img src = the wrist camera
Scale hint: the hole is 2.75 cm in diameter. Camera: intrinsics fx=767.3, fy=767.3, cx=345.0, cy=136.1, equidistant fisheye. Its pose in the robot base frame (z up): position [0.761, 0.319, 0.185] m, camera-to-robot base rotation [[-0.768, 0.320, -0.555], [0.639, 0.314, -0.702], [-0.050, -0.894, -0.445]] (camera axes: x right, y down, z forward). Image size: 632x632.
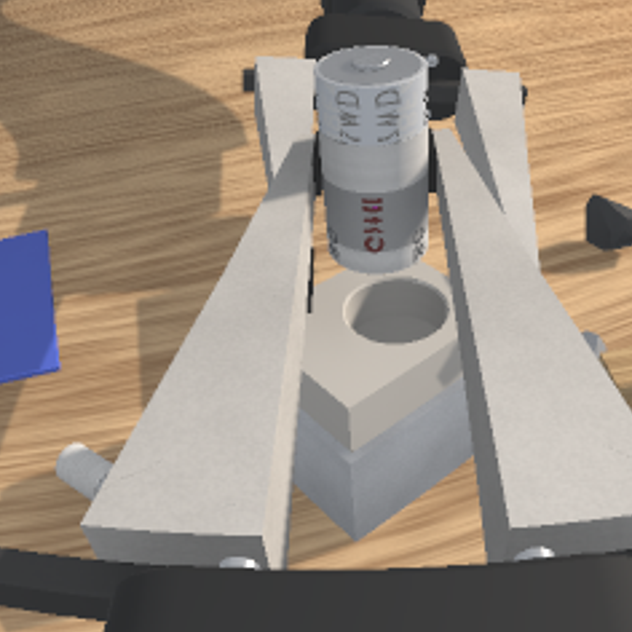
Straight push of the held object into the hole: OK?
Not yet. Move the held object 4.2 mm to the right and 1.9 mm nearer to the camera. Then guide it straight in.
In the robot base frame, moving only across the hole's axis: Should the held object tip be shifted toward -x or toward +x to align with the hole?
-x
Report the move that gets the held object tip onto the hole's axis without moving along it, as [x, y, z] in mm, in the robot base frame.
[-1.9, 4.2, 0.0]
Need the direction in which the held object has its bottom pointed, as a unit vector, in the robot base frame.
[-0.01, 0.00, -1.00]
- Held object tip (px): [378, 245]
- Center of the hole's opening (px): [395, 308]
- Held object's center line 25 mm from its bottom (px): [374, 160]
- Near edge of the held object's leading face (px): [378, 275]
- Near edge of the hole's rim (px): [397, 342]
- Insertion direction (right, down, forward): [0.05, 0.89, 0.45]
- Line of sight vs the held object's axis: 55 degrees
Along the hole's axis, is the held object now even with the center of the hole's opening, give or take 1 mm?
No
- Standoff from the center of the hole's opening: 19.9 mm
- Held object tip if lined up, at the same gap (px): [394, 248]
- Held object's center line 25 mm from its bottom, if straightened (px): [375, 160]
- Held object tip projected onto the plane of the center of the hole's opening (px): [380, 304]
